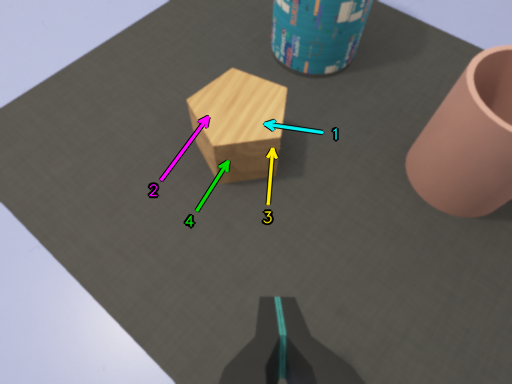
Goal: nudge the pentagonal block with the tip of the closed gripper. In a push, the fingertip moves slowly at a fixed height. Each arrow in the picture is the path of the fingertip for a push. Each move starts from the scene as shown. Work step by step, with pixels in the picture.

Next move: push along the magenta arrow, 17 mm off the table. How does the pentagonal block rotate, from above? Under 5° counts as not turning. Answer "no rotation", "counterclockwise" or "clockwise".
Center of mass: (240, 128)
Path: (161, 179) to (207, 117)
Looking along the push, its line passes 28 mm left of the center of mass.
Pushing on the left turns it clockwise.
Answer: clockwise

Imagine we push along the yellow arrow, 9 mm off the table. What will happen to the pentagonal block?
Center of mass: (240, 128)
Path: (268, 203) to (272, 149)
Looking along the push, its line passes 23 mm right of the center of mass.
Pushing on the right turns it counterclockwise.
Answer: It slides, and turns counterclockwise by about 25° (seen from above).
